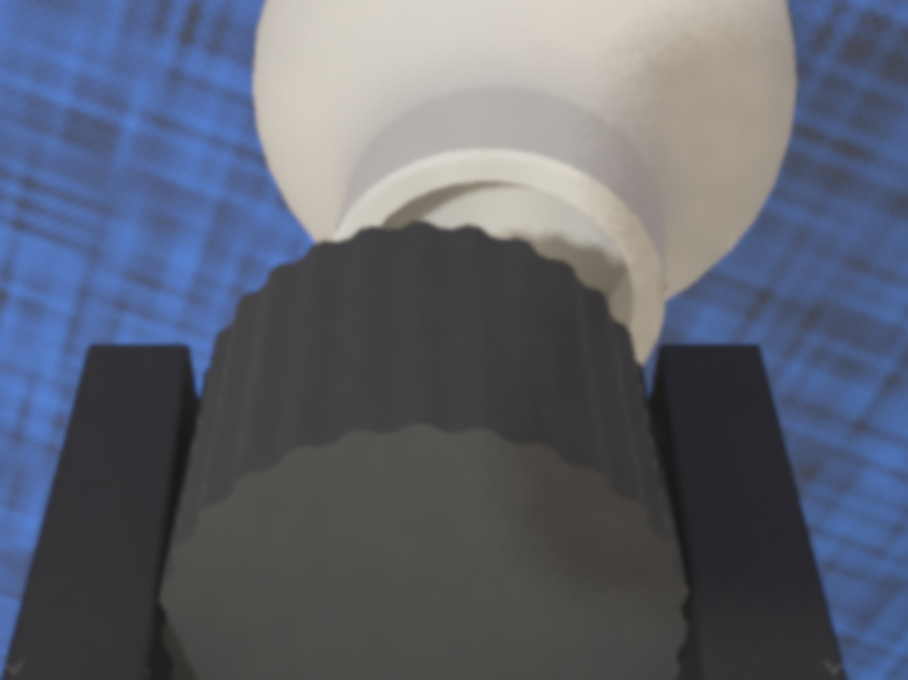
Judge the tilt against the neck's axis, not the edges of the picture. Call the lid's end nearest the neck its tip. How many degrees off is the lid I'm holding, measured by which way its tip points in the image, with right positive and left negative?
-6.1°

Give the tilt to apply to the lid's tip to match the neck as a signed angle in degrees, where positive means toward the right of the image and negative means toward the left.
+6.1°

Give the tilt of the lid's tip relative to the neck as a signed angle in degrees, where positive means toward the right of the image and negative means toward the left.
-6.1°

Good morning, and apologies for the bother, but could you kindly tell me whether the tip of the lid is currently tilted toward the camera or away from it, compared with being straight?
Away

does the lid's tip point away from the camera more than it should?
yes

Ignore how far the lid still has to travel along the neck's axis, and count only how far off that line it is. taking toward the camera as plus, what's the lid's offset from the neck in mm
+4.0 mm

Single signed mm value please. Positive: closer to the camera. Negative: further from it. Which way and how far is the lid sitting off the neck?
4.0

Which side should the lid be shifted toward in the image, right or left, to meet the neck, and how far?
Right, 4.5 mm

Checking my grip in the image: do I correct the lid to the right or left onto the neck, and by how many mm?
Right, 4.5 mm

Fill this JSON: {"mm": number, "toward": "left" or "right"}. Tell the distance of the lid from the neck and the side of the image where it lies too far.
{"mm": 4.5, "toward": "left"}
